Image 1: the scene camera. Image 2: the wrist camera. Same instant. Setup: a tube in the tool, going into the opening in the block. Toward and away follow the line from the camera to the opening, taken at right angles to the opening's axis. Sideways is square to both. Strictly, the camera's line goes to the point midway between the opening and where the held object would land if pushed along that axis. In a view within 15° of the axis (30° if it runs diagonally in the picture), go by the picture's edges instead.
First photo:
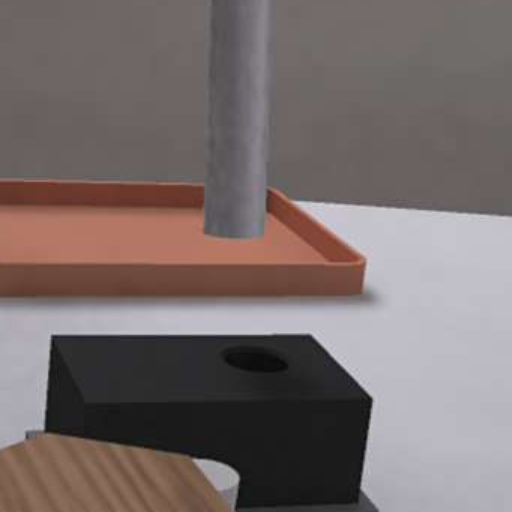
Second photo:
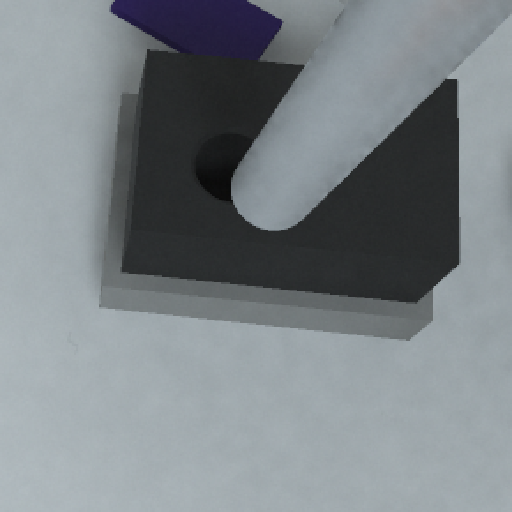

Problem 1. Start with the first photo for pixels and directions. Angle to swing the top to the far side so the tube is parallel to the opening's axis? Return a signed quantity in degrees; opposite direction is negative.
-6
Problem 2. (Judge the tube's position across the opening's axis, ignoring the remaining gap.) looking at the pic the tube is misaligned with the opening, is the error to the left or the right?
to the left
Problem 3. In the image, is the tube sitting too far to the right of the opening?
No
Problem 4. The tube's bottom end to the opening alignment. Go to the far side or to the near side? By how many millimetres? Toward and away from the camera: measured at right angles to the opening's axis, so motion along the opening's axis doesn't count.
near side, 14.6 mm
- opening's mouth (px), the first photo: (256, 358)
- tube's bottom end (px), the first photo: (233, 233)
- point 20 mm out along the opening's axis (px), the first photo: (265, 279)
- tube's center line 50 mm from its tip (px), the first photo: (241, 25)
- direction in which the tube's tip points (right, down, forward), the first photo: [-0.03, 0.98, 0.18]
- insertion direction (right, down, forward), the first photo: [-0.10, 0.95, 0.28]
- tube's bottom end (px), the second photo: (272, 189)
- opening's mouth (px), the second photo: (233, 165)
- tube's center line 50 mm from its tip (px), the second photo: (360, 84)
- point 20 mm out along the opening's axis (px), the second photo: (251, 120)
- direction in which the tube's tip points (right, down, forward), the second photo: [-0.02, 0.18, 0.98]
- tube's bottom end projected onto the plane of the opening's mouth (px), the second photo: (245, 241)
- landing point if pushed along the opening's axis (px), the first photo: (222, 334)
